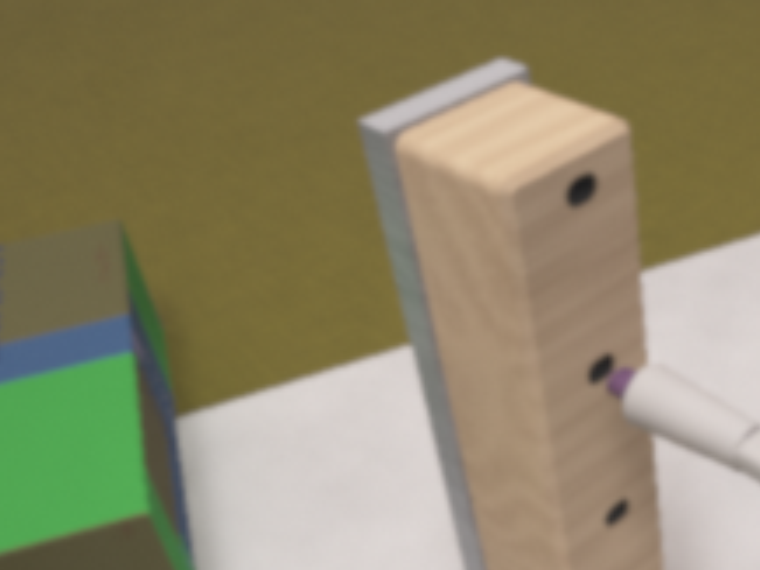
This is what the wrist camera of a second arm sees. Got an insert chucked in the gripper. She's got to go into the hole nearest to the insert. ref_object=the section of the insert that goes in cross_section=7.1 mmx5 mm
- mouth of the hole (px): (601, 368)
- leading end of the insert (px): (618, 379)
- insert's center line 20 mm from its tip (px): (692, 418)
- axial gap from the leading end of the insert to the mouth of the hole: 2.7 mm
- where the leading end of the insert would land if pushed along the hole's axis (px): (608, 374)
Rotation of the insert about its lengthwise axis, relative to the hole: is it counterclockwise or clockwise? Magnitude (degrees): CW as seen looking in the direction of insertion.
Unclear from this view: probably between 17 degrees clockwise and 21 degrees counterclockwise. I'd look again from closer, or from another side.
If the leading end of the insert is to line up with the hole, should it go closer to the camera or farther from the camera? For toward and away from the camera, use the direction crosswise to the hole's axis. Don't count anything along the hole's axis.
closer
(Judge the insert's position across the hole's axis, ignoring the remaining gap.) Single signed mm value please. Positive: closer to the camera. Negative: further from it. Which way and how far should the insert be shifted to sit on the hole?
3.0
